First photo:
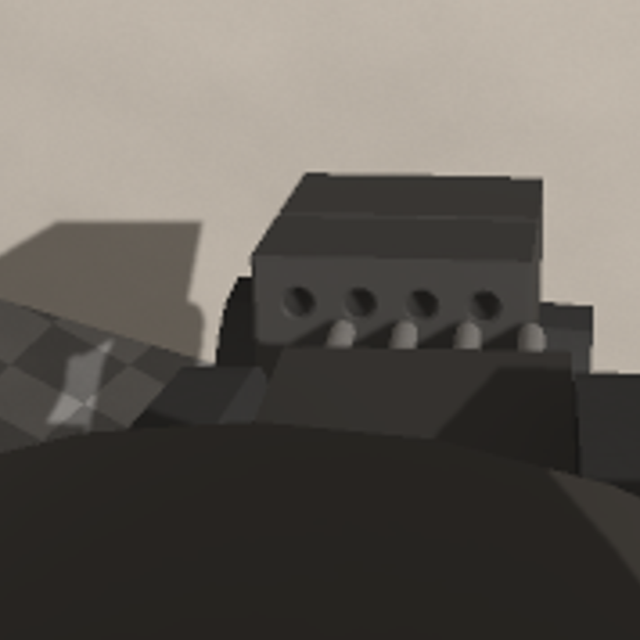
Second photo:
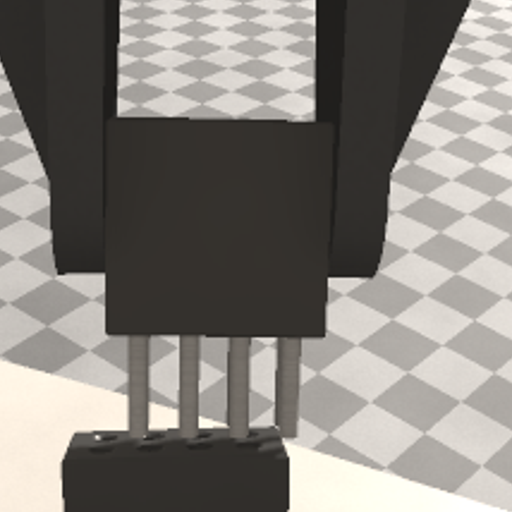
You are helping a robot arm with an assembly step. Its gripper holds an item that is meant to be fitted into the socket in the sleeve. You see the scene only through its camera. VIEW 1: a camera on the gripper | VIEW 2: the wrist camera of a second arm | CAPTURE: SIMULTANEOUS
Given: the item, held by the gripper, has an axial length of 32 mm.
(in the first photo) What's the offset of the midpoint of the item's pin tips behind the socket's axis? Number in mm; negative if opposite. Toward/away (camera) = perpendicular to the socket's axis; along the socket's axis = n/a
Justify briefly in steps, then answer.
The first photo: tip at (437, 362), socket at (390, 334)
The second photo: tip at (212, 429), socket at (175, 441)
Let g be the gap along the axis, d the offset away from the first photo's camera, and s the offset to the right in the first photo
s ≈ 4.3 mm
In the first photo it looks 0.9 mm out along the axis: 0.38 g + 0.93 d - 0.04 s = 0.9
In the second photo it looks 1.1 mm out along the axis: 0.97 g - 0.23 d - 0.07 s = 1.1
Solving: g = 1.6 mm, d = 0.5 mm
Answer: 0.5
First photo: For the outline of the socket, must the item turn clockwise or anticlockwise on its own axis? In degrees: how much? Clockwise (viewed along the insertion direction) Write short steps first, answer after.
Across its tip, its midline runs from (334, 360) to (540, 364)
Matched to the socket, that would run from (334, 360) to (540, 364)
So it's rolled about 0°
Answer: 0°
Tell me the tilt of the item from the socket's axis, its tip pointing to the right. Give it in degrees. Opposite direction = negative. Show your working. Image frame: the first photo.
Tip at (437, 362)
10 mm back along its center line: (428, 412)
If it were straight, that would be at (424, 411)
The difference has a component of 4.2 px to the right
At about 13.22 px/mm, that's 4.2 / 13.22 = 0.3 mm
Its tail end leans asin(0.3 / 10) = 2° that way, so its tip points to the left
Answer: -2
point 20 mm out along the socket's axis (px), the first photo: (355, 435)
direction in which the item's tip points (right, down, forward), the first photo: [0.00, -0.43, 0.90]
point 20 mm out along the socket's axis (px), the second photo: (170, 252)
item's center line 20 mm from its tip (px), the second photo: (216, 237)
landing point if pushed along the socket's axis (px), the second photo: (213, 444)
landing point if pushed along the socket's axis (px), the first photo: (438, 355)
